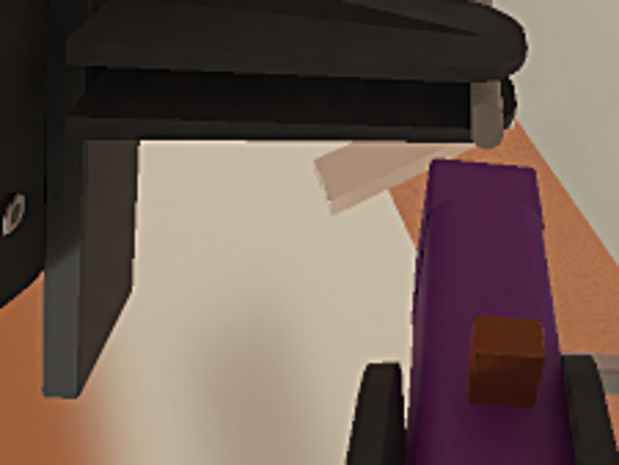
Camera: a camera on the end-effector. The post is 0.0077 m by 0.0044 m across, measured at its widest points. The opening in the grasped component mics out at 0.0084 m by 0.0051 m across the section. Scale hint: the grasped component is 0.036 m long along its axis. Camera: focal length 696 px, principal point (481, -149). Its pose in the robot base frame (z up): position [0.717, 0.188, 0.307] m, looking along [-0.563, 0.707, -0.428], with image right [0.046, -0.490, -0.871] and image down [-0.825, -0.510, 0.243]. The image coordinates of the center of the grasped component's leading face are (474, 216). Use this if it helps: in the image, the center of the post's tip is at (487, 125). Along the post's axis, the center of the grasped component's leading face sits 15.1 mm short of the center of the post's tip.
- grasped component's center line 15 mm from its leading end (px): (478, 332)
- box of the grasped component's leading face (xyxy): [414, 155, 537, 273]
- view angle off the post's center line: 36 degrees
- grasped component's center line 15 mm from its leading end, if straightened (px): (477, 329)
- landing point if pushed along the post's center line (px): (473, 136)
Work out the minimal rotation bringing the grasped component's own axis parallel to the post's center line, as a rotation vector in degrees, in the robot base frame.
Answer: [0, 1, 1]
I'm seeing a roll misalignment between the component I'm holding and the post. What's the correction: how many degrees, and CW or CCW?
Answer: 9° CCW
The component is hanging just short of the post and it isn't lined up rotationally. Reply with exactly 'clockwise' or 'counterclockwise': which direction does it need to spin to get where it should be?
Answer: counterclockwise
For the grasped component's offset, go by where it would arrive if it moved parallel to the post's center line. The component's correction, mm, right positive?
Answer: 2.1 mm
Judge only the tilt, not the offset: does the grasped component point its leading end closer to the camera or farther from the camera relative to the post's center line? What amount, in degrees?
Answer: 1 degree closer
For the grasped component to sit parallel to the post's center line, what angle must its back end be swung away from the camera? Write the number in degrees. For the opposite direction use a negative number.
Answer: -1
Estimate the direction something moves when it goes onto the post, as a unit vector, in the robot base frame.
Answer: [-0.35, 0.82, -0.45]
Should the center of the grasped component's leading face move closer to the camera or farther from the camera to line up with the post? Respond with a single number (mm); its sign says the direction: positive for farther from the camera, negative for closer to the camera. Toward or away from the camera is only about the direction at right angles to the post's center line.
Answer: -1.6
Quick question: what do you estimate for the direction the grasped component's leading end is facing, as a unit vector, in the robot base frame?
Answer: [-0.32, 0.83, -0.45]
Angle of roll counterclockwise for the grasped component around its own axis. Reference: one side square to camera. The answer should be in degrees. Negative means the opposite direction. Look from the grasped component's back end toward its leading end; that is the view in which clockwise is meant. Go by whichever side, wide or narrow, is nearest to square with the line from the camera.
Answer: -9
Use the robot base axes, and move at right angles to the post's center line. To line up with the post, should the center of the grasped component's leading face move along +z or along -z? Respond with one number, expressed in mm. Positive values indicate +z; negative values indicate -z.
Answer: -2.0
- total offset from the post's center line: 2.6 mm
